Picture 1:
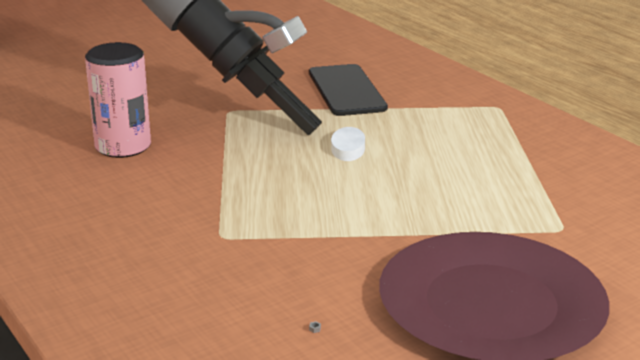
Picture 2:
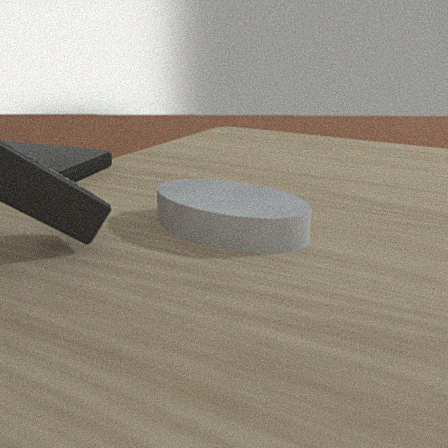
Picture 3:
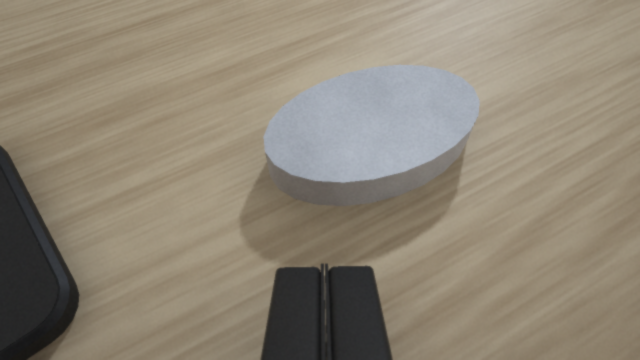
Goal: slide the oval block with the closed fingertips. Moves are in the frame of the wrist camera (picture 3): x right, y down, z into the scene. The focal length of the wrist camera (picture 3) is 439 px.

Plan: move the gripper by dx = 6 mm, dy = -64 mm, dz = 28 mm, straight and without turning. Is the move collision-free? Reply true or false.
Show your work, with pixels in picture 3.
Path of the gripper's tip: (325, 292) to (344, 58)
Height above the table: 9 mm to 19 mm
After 30 mm, a finger hits the oval block at (343, 181).
Answer: false

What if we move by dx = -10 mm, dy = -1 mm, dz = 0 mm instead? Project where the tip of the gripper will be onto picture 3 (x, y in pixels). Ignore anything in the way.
(284, 287)
